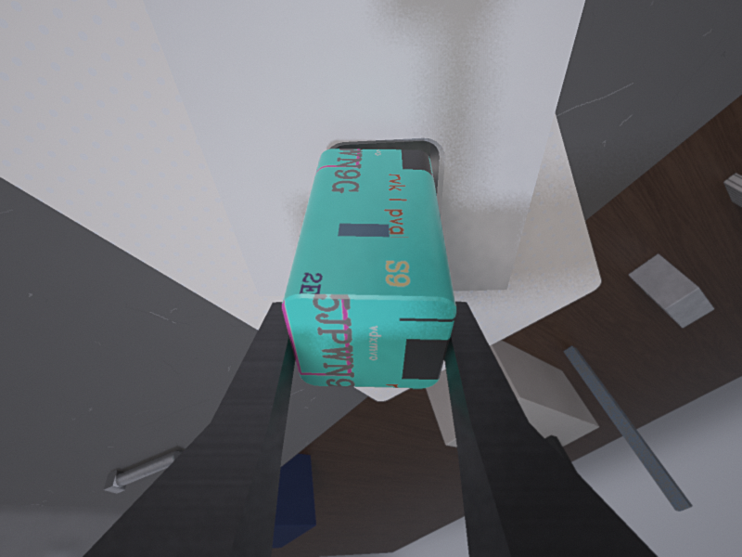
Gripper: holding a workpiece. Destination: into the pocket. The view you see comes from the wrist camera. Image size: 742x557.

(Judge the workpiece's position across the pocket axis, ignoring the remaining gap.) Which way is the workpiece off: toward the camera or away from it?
Toward the camera, 5.6 mm.
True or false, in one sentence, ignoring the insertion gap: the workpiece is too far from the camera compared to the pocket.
False, it is not too far from the camera.
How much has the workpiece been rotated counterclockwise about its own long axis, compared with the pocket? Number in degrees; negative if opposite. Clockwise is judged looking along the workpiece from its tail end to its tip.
-4
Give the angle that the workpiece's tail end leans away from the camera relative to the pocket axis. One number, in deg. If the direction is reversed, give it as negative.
1
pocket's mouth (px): [385, 195]
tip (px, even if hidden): [374, 197]
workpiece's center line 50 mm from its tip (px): [371, 290]
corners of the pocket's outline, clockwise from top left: [326, 147], [441, 142], [434, 234], [340, 238]
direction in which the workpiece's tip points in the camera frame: [0.03, -0.71, 0.70]
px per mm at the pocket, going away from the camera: 2.1
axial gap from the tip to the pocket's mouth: 10.9 mm
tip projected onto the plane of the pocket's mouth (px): [374, 183]
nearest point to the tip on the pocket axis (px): [385, 209]
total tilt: 1°
